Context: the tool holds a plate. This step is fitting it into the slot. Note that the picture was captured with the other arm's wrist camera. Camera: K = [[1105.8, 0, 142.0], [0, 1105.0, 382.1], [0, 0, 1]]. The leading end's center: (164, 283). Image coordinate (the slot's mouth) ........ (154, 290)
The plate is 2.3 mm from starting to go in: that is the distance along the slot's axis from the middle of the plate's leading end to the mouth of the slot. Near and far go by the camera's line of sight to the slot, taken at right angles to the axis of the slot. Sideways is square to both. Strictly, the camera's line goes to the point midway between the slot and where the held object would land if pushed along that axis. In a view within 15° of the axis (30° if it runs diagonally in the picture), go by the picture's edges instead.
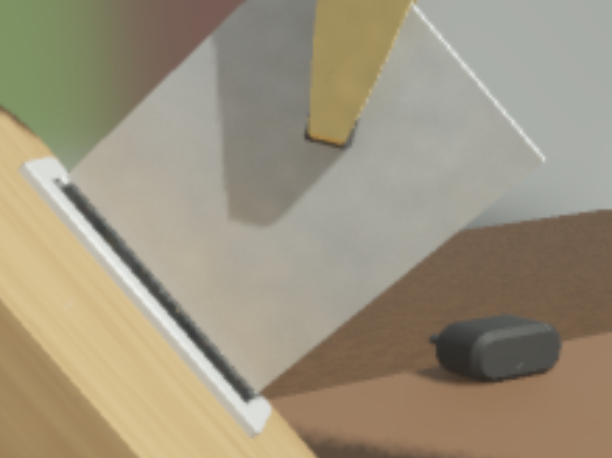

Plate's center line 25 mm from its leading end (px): (260, 198)
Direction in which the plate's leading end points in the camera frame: [-0.71, 0.61, 0.35]
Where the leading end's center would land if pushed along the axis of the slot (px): (156, 290)
